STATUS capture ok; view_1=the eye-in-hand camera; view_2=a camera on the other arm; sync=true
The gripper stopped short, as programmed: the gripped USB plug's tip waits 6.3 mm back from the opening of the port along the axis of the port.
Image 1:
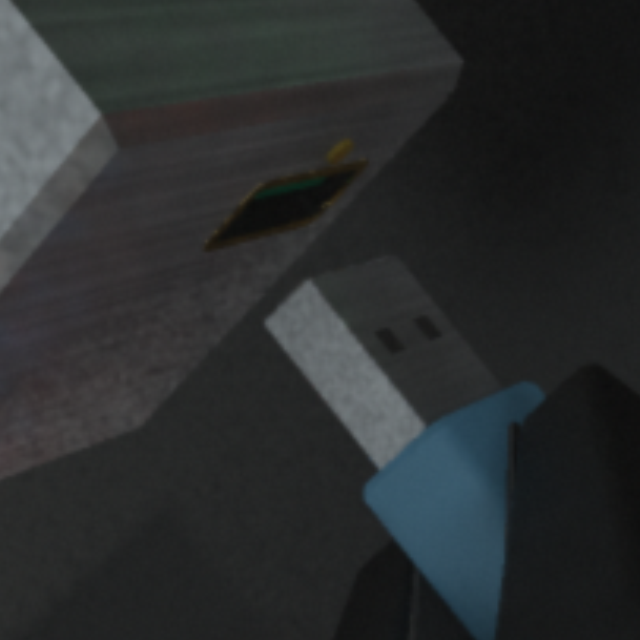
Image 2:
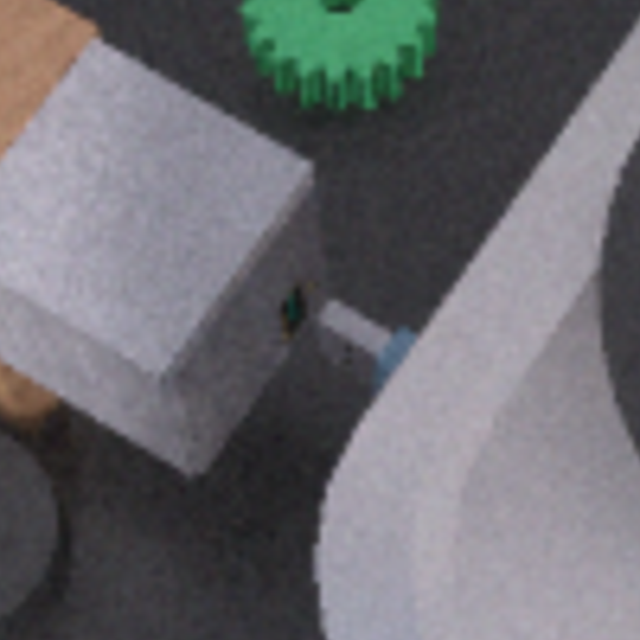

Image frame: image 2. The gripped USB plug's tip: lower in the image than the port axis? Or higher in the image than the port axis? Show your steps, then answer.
Tip at (325, 325), port at (293, 312)
Gap along the axis ≈ 6.3 mm
Pushed straight in, it lands at (292, 306)
Its miss has a component of 4.5 px toward the top of the picture
Scale that way ≈ 6.29 px/mm
Offset = 4.5 / 6.29 = 0.7 mm
Final answer: Higher
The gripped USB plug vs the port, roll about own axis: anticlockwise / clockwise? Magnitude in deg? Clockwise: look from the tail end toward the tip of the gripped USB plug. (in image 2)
2° clockwise
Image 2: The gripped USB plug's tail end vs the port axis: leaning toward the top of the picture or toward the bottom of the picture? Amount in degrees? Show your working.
Tip at (325, 325)
10 mm back along its center line: (377, 357)
If it were straight, that would be at (377, 357)
The difference has a component of 0.1 px toward the bottom of the picture
At about 6.35 px/mm, that's 0.1 / 6.35 = 0.0 mm
Its tail end leans asin(0.0 / 10) = 0° that way
Final answer: 0°
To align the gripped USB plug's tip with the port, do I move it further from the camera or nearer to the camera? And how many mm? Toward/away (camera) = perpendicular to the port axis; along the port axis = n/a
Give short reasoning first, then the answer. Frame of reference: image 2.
Image 2: tip at (325, 325), port at (293, 312)
Image 1: tip at (330, 286), port at (288, 204)
Let g be the gap along the axis, d the offset away from image 2's camera, and s the offset downward in image 2
s ≈ -0.7 mm
In image 2 it looks 5.4 mm out along the axis: 0.96 g + 0.3 d = 5.4
In image 1 it looks -1.2 mm across the axis (right is positive): 0.76 d - 0.65 s = -1.2
Solving: g = 6.3 mm, d = -2.2 mm
Final answer: 2.2 mm further
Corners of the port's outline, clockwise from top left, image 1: (258, 190), (360, 167), (314, 216), (211, 243)
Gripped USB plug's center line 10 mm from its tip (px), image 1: (428, 408)
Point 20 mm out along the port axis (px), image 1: (480, 444)
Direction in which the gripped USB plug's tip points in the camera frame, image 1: [-0.62, -0.78, 0.03]
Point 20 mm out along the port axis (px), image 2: (397, 374)
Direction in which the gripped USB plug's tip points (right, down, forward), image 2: [-0.84, -0.53, 0.12]
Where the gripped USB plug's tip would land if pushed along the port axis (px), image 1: (268, 209)
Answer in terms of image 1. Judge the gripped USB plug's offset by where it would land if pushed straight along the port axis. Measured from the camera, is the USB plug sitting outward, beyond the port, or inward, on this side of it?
Inward
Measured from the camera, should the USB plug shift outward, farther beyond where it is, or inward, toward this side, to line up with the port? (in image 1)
Outward
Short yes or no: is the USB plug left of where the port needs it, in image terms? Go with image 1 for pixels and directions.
Yes
